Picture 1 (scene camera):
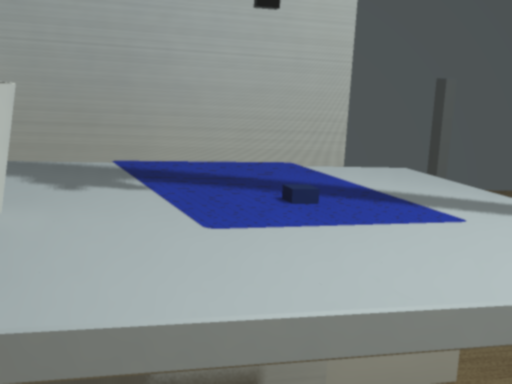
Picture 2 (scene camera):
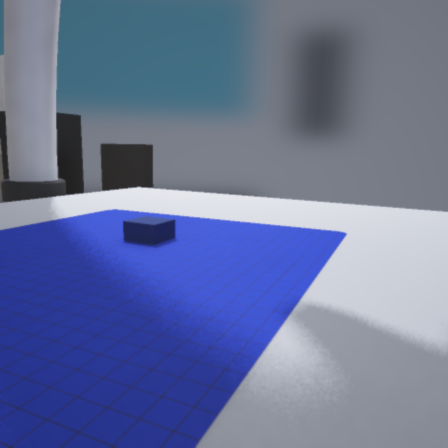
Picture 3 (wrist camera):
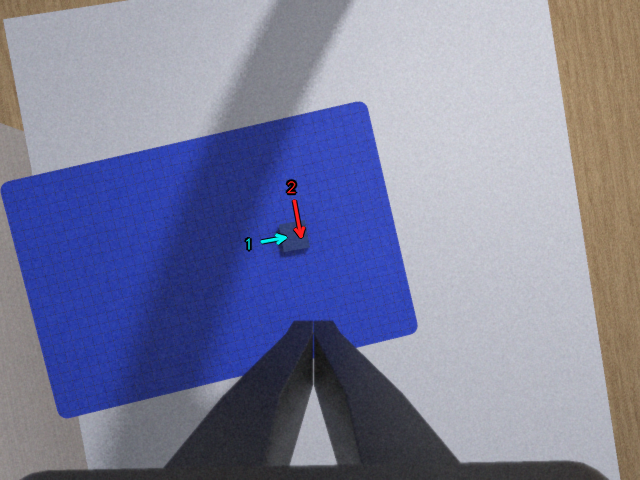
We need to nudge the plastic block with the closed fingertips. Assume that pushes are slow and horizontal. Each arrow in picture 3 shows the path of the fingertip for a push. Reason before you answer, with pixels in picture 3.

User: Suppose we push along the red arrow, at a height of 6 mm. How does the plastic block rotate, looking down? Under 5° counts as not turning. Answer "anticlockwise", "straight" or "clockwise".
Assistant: Center of mass: (294, 235)
Path: (294, 200) to (300, 236)
Looking along the push, its line passes 6 mm left of the center of mass.
Pushing on the left turns it clockwise.
Answer: clockwise
